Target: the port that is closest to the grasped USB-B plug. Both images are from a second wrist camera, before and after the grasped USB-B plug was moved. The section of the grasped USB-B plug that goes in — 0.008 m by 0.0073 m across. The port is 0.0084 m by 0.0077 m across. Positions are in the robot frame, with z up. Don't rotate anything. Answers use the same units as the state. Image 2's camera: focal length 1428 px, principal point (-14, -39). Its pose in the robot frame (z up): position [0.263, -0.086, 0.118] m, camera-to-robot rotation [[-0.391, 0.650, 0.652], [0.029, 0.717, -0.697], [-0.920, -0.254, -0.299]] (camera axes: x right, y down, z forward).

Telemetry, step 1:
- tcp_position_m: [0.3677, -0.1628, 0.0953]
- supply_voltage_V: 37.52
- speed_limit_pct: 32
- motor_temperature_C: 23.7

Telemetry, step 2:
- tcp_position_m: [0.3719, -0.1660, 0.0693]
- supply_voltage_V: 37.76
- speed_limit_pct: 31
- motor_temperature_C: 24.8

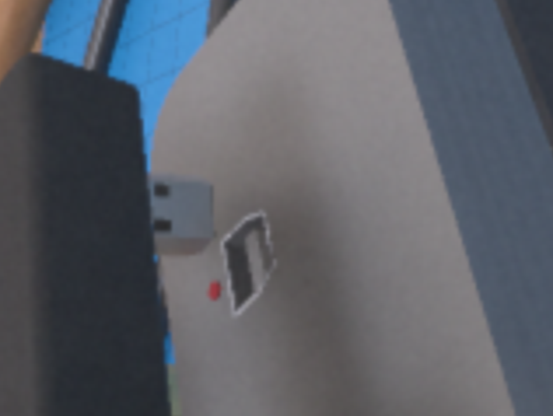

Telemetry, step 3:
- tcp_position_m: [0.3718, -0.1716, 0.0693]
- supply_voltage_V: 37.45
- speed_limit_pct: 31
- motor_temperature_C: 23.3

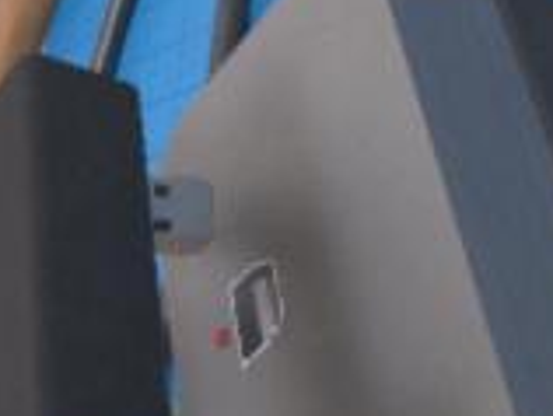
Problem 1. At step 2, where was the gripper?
[0.3719, -0.1660, 0.0693]
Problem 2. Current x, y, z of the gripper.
[0.3718, -0.1716, 0.0693]
